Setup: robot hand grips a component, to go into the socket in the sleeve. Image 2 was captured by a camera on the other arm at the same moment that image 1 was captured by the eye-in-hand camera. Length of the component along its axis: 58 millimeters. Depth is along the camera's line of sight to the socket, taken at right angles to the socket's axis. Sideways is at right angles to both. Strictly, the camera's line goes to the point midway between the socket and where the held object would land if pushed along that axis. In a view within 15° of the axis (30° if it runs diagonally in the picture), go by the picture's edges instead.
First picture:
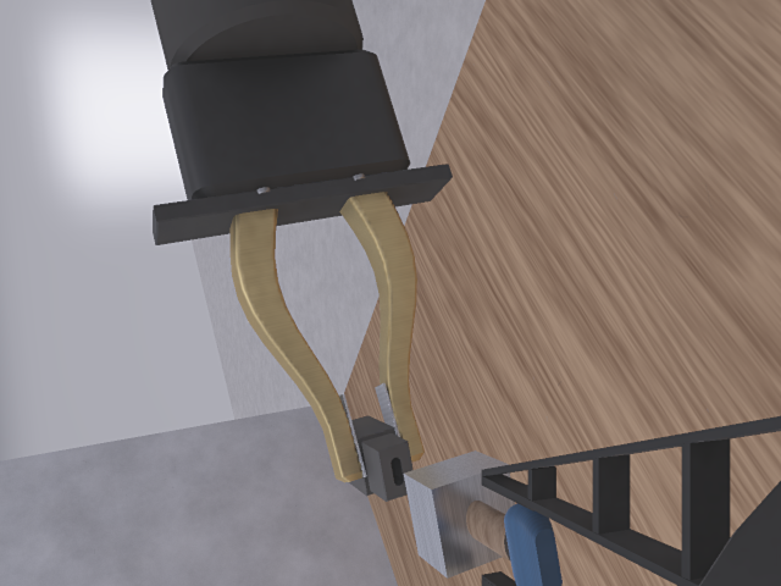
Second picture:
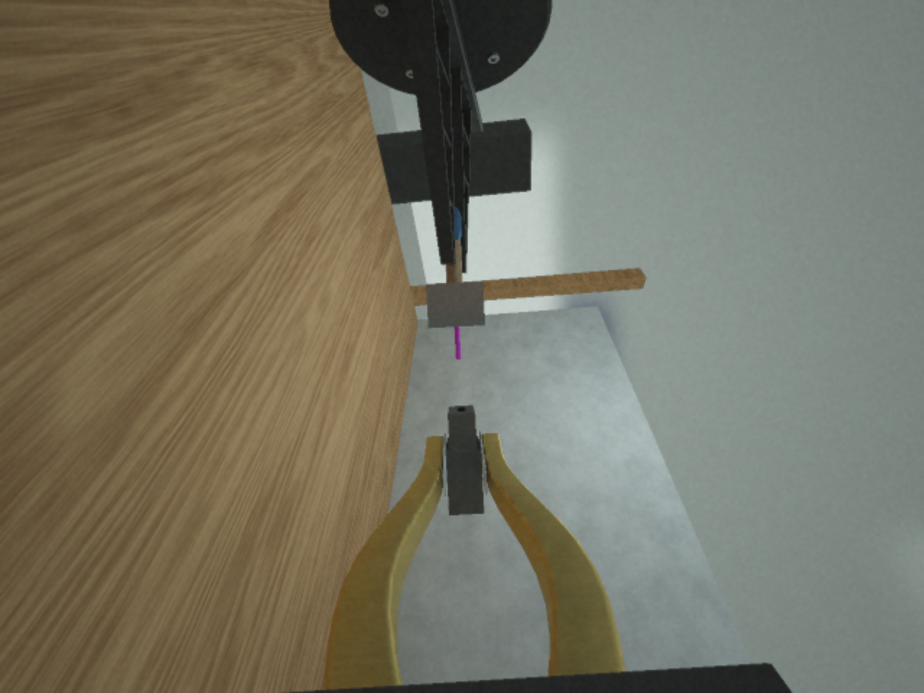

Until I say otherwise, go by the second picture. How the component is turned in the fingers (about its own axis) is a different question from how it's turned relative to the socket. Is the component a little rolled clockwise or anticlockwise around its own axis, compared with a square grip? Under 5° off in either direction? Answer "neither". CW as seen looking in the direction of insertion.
Anticlockwise
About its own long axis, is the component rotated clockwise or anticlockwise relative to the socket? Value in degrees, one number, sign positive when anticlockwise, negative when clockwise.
0
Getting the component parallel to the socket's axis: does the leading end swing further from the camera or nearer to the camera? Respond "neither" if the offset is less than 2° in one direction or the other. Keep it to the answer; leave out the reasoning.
neither
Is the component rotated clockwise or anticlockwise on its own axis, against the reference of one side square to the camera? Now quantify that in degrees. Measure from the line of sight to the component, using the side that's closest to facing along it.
Unclear from this view: probably between 10° clockwise and 26° anticlockwise. A closer look or another angle would help.
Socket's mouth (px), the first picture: [397, 471]
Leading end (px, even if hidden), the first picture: [426, 489]
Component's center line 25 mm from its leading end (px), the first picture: [469, 514]
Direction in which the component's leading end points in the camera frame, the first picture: [-0.38, 0.00, 0.93]
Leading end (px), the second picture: [458, 358]
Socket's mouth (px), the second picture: [461, 409]
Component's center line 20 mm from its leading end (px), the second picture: [455, 309]
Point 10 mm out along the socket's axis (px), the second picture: [459, 384]
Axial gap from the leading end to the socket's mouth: 20.6 mm
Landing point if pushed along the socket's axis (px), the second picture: [461, 409]
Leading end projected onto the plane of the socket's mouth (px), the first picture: [397, 472]
